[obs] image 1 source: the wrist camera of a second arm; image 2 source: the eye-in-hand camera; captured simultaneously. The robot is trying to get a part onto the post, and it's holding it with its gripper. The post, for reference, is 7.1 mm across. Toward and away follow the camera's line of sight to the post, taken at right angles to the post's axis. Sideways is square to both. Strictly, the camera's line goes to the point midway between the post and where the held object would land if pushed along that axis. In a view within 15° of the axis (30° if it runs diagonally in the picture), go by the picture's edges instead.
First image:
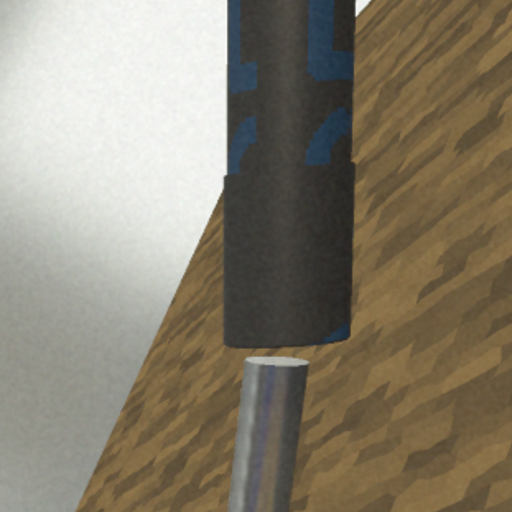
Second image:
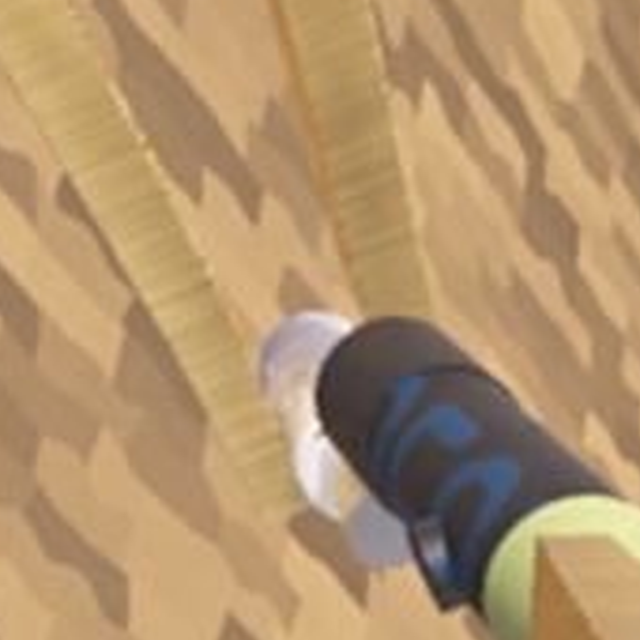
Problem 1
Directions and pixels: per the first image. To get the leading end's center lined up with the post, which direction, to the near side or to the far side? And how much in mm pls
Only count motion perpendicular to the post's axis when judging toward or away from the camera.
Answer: far side, 12.5 mm
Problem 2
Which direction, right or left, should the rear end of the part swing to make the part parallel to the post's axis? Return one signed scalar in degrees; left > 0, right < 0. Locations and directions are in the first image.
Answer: -6
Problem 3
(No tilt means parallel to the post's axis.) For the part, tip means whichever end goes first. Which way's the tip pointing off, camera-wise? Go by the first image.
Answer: Toward the camera.
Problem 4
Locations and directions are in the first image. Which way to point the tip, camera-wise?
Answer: Away from the camera.
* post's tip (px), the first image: (276,360)
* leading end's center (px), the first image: (285,342)
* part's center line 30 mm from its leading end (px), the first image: (289,37)
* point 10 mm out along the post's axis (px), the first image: (287,272)
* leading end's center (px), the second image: (390,391)
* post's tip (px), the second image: (391,527)
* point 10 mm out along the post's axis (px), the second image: (407,559)
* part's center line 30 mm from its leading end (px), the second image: (489,494)
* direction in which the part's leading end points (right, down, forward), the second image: [-0.01, -0.30, 0.96]
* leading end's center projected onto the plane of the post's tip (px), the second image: (384,382)
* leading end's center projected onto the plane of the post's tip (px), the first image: (281,378)
